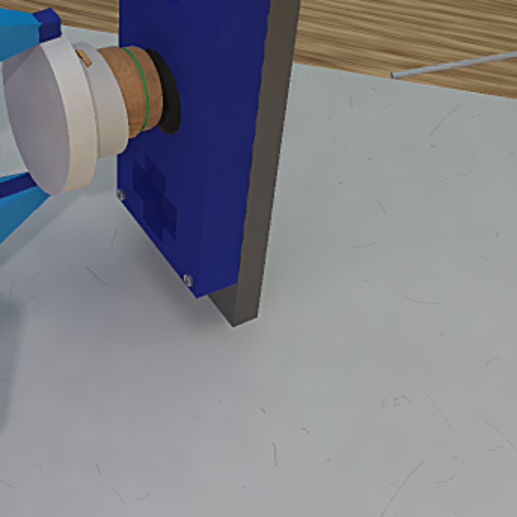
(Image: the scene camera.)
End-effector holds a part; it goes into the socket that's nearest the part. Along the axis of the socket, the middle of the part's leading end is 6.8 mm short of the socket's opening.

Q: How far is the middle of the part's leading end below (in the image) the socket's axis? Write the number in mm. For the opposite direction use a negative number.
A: -3
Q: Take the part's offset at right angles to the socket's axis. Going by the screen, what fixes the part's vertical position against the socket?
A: Bring it lower
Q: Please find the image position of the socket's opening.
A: (158, 91)
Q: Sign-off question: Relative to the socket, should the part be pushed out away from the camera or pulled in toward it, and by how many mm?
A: Out away from the camera, 4 mm
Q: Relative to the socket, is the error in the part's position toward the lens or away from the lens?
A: Toward the lens
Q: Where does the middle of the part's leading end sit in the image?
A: (143, 86)
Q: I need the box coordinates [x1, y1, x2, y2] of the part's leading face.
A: [125, 47, 162, 126]
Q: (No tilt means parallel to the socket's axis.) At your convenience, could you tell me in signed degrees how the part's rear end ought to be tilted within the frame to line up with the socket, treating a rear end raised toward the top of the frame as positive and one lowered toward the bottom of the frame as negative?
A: -4°
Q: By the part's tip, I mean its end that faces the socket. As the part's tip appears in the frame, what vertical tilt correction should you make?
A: Tip tilted up
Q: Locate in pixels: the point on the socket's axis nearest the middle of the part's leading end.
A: (141, 97)
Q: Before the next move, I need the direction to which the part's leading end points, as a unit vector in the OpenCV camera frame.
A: [0.91, -0.24, 0.35]
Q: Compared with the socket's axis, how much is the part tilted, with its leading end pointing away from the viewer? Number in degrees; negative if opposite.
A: 1
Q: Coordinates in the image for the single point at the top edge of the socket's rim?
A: (145, 50)
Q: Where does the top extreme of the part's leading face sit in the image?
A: (133, 47)
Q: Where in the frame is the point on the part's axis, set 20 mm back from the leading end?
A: (92, 98)
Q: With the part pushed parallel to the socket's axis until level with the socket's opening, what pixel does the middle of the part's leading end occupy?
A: (160, 81)
